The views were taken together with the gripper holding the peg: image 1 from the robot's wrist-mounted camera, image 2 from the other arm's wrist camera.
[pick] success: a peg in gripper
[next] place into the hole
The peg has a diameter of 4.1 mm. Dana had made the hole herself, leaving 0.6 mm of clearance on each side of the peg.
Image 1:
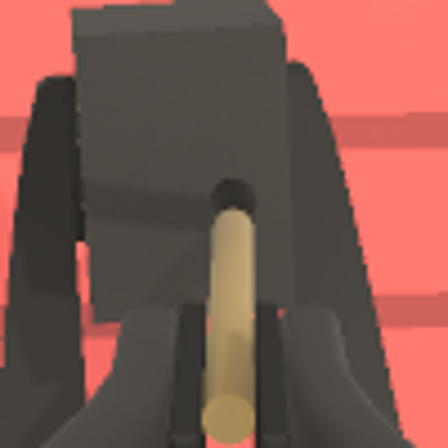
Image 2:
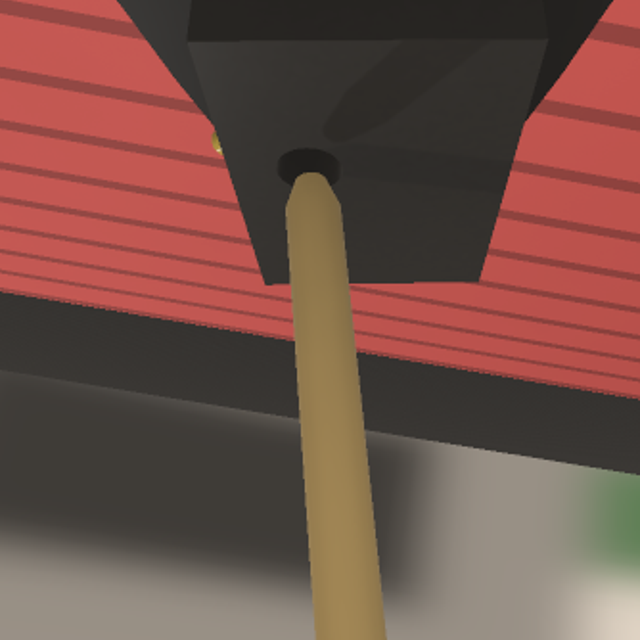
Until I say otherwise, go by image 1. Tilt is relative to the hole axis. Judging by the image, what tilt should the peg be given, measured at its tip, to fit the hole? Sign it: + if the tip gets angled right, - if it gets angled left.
-5°
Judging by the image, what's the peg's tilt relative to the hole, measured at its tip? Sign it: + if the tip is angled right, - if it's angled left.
5°
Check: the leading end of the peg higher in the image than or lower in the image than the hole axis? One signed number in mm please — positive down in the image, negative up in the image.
2
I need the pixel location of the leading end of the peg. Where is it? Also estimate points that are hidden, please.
[233, 222]
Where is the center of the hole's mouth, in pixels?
[233, 202]
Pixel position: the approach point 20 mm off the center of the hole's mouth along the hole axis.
[251, 246]
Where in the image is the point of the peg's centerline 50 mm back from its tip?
[230, 357]
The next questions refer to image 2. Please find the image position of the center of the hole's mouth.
[309, 169]
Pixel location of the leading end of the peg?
[310, 182]
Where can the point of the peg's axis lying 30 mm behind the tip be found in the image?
[348, 606]
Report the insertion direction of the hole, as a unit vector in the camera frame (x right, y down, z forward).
[-0.02, -0.92, 0.39]
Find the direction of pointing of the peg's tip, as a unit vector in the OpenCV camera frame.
[-0.12, -0.92, 0.38]
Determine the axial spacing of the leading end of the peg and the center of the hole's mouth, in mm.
2 mm
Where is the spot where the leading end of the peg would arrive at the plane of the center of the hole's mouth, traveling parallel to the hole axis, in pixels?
[311, 155]
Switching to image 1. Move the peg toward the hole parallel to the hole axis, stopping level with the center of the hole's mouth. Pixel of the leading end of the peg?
[231, 217]
